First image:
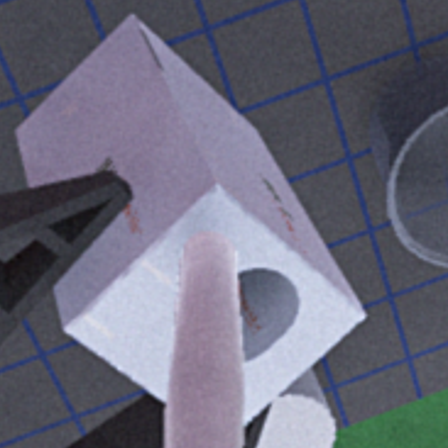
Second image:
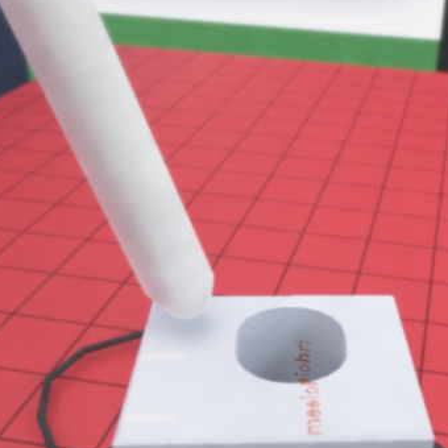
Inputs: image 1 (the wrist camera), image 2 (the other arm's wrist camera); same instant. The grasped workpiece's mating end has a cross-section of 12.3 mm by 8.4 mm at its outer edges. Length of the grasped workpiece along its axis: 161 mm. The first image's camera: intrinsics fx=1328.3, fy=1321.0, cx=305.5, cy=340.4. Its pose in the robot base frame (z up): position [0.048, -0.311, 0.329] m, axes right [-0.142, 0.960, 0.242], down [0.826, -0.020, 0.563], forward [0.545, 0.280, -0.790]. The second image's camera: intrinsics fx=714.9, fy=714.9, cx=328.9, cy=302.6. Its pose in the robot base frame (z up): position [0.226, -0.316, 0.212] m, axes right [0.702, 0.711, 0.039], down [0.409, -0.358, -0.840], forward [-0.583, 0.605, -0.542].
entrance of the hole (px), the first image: x=244, y=317
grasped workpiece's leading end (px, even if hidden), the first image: x=206, y=262
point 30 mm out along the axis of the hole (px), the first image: x=293, y=423
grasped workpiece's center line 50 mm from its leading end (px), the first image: x=205, y=372
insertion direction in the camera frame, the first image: [-0.27, -0.54, 0.80]
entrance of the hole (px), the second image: x=291, y=341
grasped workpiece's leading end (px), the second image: x=189, y=307
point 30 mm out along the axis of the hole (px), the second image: x=293, y=136
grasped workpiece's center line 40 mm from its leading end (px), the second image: x=56, y=25
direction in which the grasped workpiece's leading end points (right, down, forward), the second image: [0.29, 0.82, 0.49]
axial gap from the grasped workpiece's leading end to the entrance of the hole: 3.5 mm
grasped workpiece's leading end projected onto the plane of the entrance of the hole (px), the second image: x=191, y=327
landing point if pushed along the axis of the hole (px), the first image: x=202, y=251
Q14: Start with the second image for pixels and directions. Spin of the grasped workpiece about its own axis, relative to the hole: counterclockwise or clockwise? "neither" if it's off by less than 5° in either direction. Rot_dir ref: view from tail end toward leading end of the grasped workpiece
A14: counterclockwise
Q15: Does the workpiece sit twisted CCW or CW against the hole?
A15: It sits twisted 36° CCW.
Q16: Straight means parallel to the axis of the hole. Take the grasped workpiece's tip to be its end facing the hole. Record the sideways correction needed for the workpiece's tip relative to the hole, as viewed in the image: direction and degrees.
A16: Left, 19°
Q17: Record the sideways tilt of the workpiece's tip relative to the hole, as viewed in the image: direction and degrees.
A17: Right, 19°
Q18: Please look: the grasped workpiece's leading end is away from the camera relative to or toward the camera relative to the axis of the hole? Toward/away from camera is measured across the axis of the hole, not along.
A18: away
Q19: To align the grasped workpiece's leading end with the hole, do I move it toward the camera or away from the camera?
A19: toward
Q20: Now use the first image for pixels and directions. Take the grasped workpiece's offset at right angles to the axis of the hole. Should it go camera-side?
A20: No.
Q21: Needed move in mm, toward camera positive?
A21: -14.9 mm
